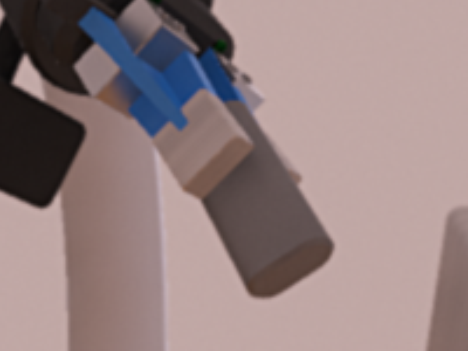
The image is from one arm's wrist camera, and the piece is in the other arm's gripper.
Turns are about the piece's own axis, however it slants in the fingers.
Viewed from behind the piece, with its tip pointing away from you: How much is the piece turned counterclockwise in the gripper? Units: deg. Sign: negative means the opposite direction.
11.1
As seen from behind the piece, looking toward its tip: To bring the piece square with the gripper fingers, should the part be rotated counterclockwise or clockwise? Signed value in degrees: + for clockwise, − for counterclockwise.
11.1
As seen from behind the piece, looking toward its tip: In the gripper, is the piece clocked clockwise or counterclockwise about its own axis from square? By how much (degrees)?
counterclockwise, 11.1°
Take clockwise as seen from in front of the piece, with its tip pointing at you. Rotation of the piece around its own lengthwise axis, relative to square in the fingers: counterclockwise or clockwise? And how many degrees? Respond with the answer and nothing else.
clockwise, 11.1°
